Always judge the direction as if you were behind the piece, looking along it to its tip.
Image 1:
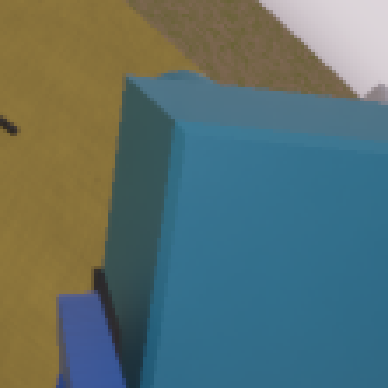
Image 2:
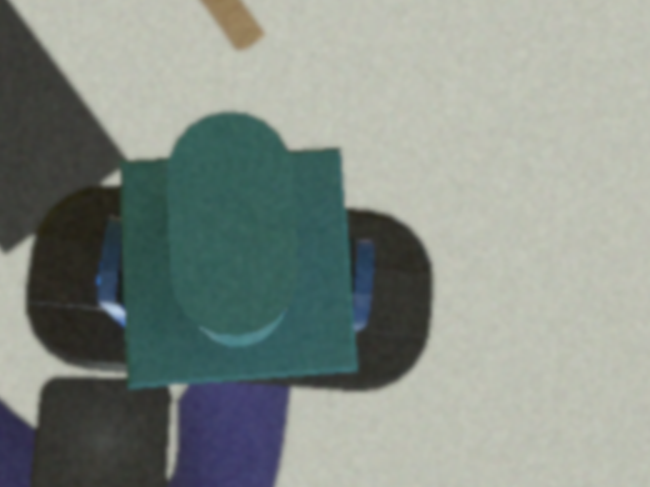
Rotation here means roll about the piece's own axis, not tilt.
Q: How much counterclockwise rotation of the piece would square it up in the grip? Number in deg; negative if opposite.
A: +8.9
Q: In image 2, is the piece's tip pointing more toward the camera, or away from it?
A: toward
